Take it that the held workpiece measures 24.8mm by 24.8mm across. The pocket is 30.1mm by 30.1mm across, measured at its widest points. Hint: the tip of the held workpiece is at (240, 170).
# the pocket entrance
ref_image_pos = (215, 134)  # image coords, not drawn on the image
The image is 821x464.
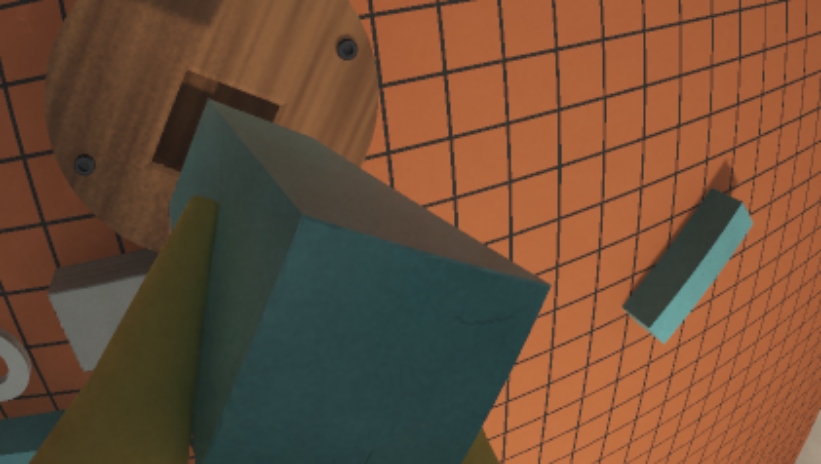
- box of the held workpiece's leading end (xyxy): [169, 98, 311, 237]
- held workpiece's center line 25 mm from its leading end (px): (259, 200)
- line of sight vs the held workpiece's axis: 15°
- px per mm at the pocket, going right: 3.3
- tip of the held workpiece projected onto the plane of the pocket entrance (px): (223, 117)
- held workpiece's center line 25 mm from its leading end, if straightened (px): (256, 216)
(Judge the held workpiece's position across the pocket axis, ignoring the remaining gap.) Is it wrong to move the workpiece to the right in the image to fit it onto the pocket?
Yes
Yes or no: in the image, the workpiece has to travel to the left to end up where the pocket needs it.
Yes
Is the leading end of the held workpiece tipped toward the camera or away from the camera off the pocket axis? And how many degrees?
7° away
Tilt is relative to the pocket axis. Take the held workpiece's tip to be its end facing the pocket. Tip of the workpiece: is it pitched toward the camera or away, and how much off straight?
Away, 7°
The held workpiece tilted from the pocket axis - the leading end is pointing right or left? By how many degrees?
3° left
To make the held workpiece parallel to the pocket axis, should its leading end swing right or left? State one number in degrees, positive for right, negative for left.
3
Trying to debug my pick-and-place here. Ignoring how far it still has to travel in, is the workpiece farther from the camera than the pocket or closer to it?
Closer
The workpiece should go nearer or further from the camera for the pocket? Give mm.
Further, 4 mm.
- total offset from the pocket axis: 6 mm
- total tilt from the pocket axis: 7°
